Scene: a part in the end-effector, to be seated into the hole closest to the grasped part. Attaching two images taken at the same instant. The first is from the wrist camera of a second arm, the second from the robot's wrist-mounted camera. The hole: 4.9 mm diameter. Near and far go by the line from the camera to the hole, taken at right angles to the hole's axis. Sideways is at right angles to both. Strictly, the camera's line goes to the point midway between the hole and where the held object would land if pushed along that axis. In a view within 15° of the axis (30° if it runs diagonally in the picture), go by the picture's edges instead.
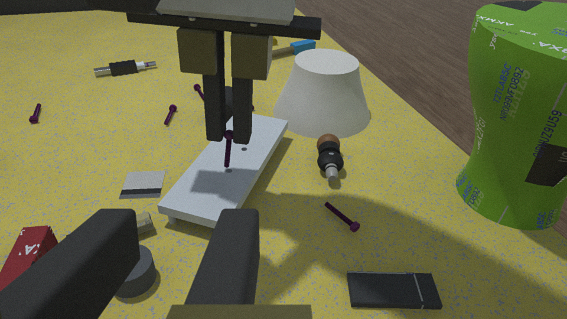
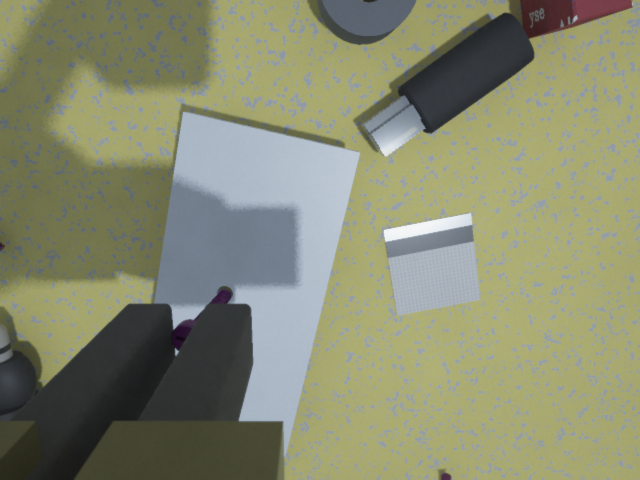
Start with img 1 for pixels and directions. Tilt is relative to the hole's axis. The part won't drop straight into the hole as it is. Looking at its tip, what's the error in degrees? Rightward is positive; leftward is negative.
-7°
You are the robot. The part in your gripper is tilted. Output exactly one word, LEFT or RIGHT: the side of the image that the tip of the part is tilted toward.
LEFT
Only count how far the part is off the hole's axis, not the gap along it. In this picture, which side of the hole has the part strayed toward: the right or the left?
It has strayed toward the left.
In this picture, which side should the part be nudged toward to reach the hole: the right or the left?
It should be nudged toward the right.
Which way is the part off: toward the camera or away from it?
Toward the camera, 1.3 mm.
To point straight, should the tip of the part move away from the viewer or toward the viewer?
toward
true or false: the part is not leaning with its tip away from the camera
false
